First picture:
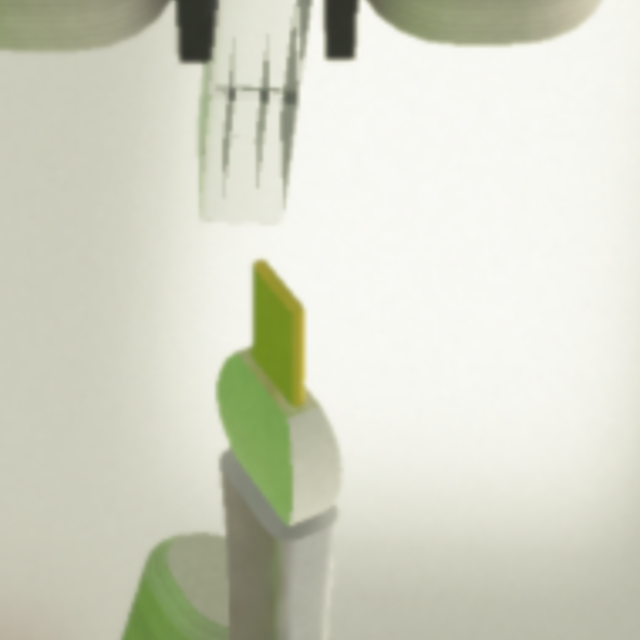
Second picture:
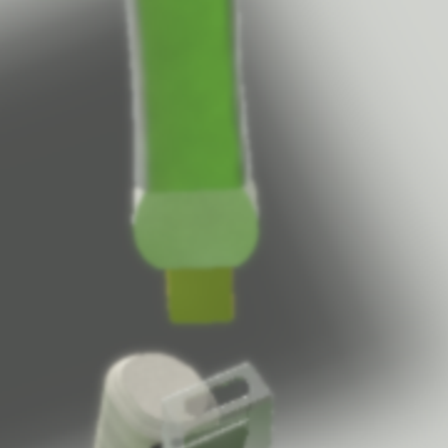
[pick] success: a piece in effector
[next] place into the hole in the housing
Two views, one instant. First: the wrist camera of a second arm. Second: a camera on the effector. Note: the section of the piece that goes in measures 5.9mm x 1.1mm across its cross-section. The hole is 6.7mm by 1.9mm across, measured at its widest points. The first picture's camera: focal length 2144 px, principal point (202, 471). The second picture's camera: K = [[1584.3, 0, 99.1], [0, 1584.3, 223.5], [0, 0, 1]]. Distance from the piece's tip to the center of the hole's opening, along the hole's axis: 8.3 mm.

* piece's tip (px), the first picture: (278, 285)
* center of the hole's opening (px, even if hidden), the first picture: (239, 174)
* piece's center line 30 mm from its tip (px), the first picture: (277, 601)
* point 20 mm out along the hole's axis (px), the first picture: (212, 416)
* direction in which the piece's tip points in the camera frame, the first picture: [-0.02, -0.69, -0.73]
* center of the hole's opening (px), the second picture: (217, 396)
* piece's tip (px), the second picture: (201, 319)
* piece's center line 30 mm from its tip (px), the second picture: (185, 55)
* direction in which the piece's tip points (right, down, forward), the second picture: [0.09, 0.73, 0.68]
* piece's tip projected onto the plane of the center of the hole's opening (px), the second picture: (201, 373)
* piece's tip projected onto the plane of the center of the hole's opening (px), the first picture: (292, 178)
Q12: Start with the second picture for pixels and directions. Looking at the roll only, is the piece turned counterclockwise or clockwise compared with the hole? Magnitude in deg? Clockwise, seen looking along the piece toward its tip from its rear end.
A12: clockwise, 27 degrees
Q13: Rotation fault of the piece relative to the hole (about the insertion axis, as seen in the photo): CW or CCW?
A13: CW
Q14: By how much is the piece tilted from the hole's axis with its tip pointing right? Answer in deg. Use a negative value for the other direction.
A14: 3
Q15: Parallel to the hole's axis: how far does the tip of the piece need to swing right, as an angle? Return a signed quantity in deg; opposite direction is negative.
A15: -3
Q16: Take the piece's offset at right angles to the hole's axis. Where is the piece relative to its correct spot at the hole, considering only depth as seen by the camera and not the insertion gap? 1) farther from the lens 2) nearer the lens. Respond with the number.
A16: 1
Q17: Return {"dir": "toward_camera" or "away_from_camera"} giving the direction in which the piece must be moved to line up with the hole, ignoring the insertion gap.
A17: {"dir": "toward_camera"}
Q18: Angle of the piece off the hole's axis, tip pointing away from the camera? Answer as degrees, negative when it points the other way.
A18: -5
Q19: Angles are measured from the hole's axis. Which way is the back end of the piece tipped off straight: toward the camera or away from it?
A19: The back end is tipped away from the camera.
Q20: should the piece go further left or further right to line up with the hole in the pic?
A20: further right
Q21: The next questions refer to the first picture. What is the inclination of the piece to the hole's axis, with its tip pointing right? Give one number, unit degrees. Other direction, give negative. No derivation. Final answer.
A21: -6
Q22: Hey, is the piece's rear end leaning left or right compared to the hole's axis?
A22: right
